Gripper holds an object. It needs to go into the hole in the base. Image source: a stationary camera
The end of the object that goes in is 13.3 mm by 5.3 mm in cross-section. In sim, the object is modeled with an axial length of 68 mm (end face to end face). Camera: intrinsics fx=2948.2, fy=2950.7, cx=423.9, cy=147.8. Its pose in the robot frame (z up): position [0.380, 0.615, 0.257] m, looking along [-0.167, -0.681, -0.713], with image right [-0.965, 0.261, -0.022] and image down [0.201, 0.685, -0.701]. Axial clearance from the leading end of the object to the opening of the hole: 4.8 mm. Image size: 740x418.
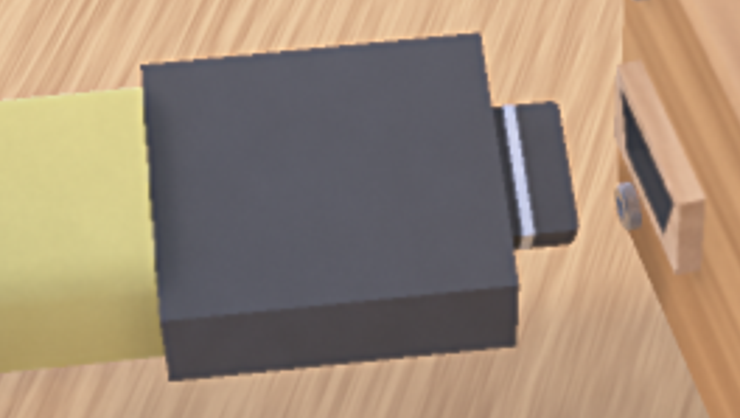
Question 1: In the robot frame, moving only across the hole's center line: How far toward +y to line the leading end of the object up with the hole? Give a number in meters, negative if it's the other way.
0.0062
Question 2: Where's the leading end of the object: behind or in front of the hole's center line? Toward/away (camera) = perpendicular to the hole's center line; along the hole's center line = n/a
Behind
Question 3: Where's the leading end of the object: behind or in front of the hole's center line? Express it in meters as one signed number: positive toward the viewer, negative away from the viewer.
-0.0087
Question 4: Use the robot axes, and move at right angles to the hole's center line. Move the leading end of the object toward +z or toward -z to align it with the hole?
+z
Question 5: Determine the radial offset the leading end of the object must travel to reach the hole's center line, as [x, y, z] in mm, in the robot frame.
[0.0, 6.2, 6.2]
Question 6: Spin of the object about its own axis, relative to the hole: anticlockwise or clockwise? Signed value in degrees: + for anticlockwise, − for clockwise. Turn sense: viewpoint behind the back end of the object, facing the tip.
-11
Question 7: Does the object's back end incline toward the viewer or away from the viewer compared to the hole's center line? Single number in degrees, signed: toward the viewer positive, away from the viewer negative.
-6
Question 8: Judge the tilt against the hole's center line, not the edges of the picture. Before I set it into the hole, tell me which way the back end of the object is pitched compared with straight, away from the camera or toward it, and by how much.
Away from the camera by 6°
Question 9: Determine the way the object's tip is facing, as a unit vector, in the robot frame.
[-0.99, 0.15, 0.00]
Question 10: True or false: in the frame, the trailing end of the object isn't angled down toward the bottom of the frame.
True
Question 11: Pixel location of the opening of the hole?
(645, 169)
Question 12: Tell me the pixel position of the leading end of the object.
(568, 180)
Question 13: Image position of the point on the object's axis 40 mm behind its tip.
(106, 226)
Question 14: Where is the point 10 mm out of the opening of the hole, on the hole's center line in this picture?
(531, 193)
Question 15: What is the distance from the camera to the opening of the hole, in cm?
24.8 cm
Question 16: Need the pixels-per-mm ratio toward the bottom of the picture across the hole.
11.9
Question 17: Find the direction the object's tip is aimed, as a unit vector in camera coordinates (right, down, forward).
[0.99, -0.10, 0.06]
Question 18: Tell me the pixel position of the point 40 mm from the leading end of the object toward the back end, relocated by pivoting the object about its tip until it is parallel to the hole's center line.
(113, 277)
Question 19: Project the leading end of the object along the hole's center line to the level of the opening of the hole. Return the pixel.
(621, 169)
